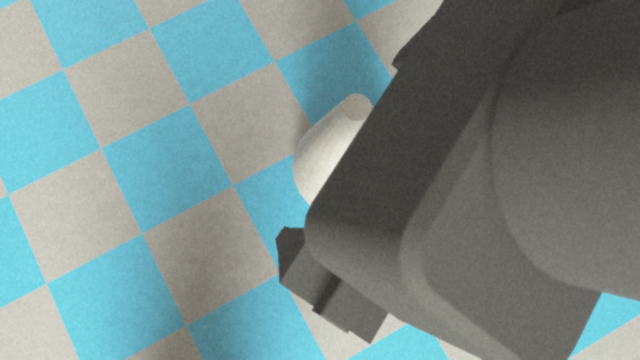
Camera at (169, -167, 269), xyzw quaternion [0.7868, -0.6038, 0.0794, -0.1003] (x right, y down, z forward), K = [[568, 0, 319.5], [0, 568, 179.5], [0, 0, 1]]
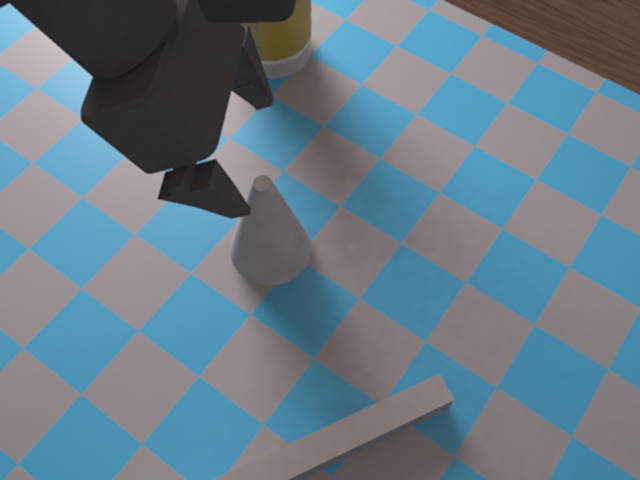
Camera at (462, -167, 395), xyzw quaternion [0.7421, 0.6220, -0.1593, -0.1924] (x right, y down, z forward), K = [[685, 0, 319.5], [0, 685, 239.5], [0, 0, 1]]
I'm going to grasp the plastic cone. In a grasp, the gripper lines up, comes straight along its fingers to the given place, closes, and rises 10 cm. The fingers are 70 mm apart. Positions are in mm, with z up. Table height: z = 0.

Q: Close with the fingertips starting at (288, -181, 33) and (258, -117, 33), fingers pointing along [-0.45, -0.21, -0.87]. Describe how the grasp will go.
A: The fingers miss it, and close on air.
